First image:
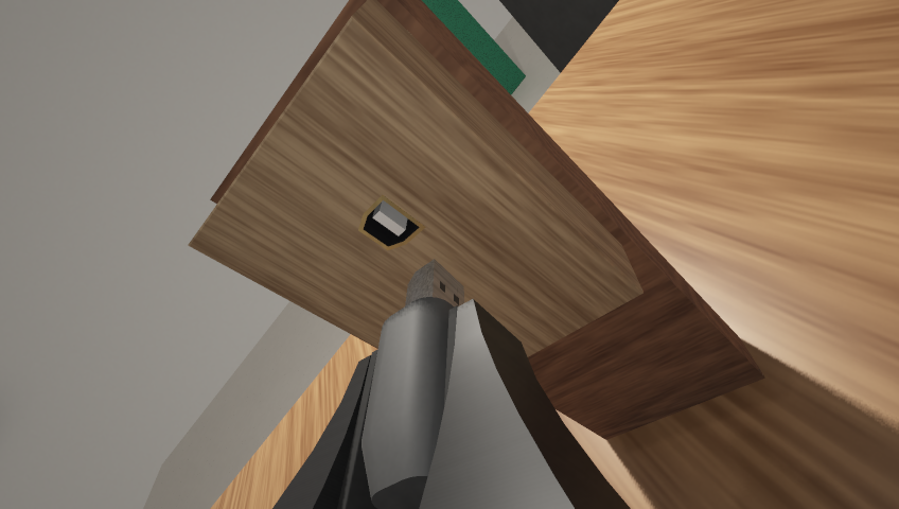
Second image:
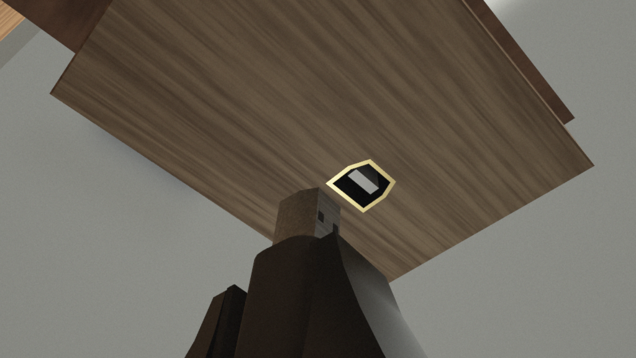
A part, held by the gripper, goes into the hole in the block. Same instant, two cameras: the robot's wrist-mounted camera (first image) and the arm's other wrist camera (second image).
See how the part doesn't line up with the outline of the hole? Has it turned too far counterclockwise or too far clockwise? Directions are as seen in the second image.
clockwise
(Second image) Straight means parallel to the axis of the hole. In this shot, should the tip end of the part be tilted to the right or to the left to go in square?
It should be tilted to the left.
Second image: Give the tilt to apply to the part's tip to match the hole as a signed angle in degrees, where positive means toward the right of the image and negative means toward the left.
-2°
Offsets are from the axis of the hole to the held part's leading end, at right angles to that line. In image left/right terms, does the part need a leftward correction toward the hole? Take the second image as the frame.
No
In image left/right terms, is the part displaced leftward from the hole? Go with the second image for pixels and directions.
Yes
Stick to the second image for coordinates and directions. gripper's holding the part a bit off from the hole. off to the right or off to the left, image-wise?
to the left
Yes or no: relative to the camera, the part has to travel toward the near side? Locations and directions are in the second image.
No
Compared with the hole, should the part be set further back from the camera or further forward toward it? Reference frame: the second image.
Further back
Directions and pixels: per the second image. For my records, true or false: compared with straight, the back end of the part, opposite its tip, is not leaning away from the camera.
False
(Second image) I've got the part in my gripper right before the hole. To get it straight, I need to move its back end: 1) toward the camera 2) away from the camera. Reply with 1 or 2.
1
